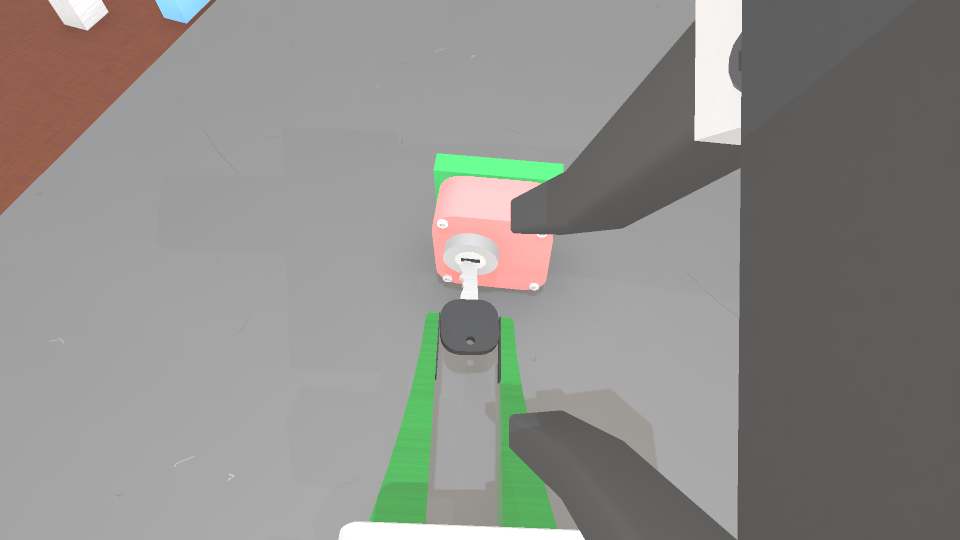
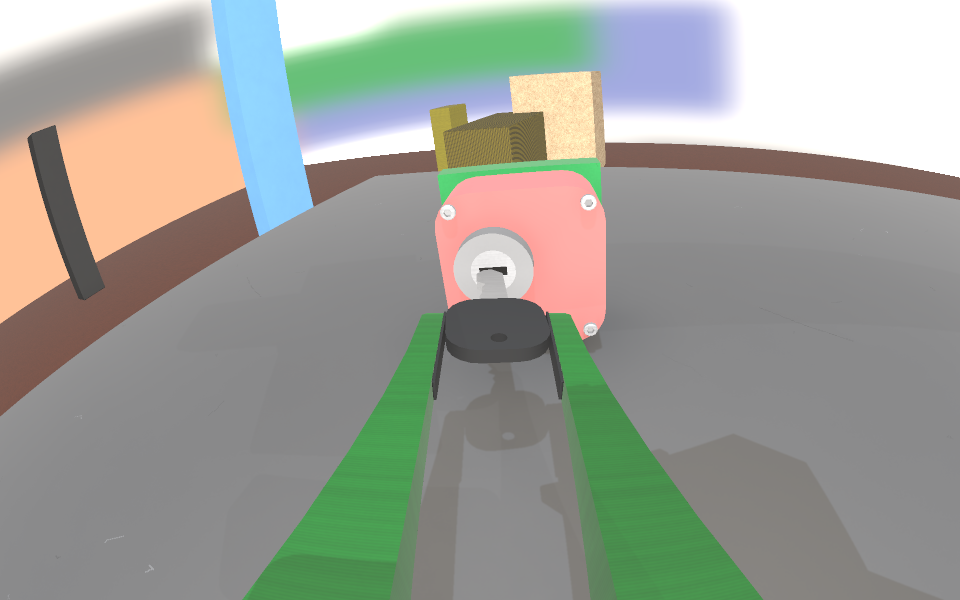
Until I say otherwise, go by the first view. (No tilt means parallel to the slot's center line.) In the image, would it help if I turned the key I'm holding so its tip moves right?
Yes
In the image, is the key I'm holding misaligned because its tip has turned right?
No
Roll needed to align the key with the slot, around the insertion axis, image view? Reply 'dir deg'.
ccw 6.3
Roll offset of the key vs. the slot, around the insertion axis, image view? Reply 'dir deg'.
cw 6.3
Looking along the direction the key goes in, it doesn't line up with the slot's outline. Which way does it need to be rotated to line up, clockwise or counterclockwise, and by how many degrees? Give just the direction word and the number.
counterclockwise 6.3
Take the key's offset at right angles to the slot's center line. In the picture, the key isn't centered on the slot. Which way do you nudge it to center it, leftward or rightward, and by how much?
Rightward, 2 mm
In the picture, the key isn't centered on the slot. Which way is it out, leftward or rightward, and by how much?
Leftward, 2 mm
